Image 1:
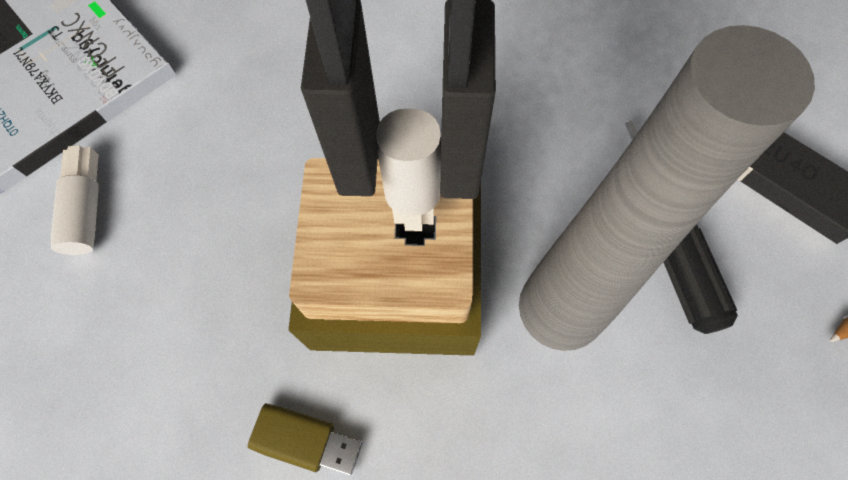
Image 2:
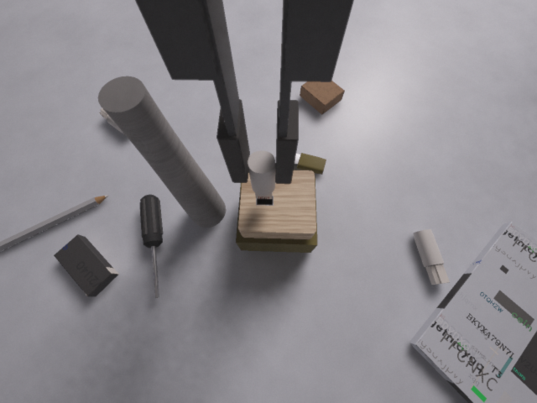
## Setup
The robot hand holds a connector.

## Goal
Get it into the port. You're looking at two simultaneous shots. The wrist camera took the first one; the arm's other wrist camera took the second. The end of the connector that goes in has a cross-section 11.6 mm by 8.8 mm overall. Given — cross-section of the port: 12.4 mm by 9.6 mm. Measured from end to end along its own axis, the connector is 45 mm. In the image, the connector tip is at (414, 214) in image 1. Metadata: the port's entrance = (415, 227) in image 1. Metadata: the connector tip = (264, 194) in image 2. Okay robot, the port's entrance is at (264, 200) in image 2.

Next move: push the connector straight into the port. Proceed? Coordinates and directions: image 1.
Yes. It's lined up and straight, so push it straight in.
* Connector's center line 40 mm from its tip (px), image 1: (409, 146)
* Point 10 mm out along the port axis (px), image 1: (414, 214)
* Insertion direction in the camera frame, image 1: [0.02, 0.36, 0.93]
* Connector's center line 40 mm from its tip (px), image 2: (262, 166)
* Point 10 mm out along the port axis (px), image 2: (264, 195)
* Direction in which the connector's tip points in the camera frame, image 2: [0.02, 0.36, 0.93]
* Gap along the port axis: 11.0 mm
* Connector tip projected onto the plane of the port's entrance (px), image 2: (264, 200)
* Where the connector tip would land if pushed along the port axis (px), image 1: (415, 227)
